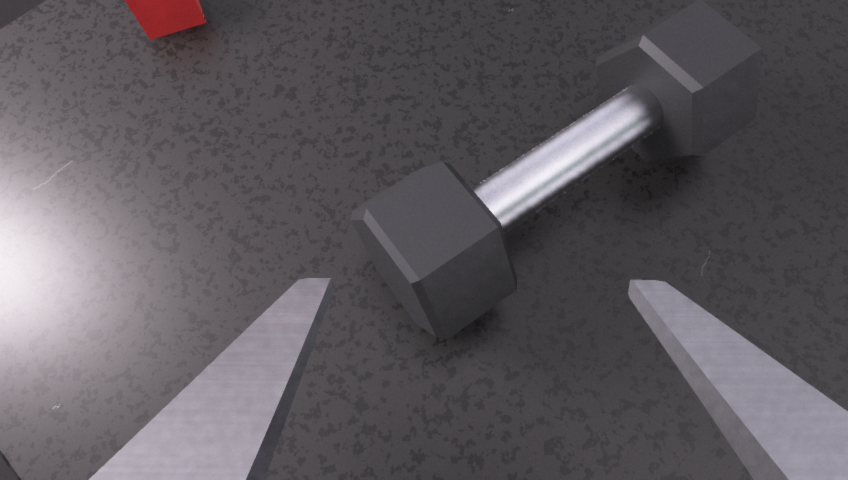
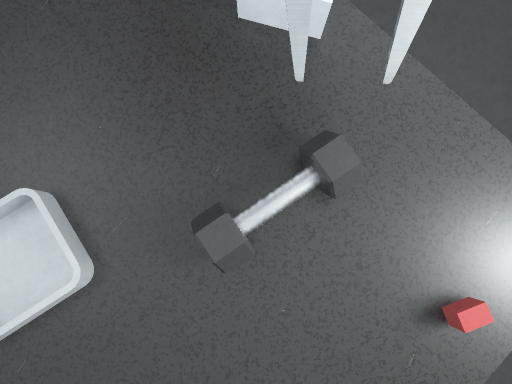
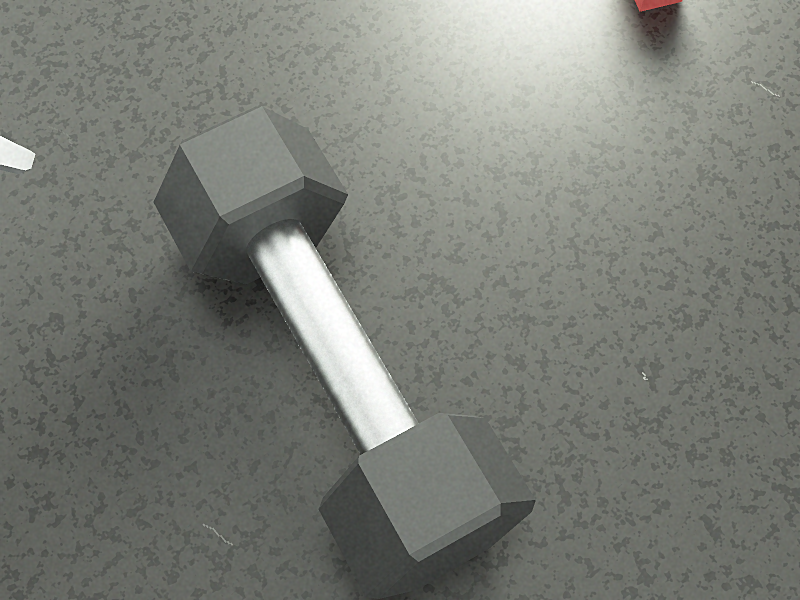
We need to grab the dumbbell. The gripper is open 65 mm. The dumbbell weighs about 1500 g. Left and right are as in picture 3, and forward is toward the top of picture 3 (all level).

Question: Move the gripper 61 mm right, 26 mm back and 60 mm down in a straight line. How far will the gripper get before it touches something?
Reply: All the way
